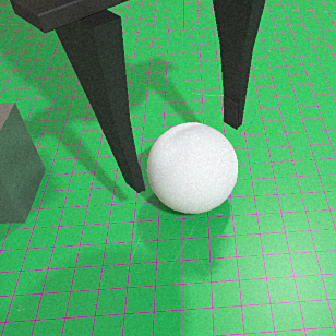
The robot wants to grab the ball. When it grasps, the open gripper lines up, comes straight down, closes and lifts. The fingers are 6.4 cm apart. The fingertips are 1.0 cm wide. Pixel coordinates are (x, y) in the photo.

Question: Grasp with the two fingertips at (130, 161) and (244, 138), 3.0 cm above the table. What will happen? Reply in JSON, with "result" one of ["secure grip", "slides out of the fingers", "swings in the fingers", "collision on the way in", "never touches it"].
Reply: {"result": "secure grip"}
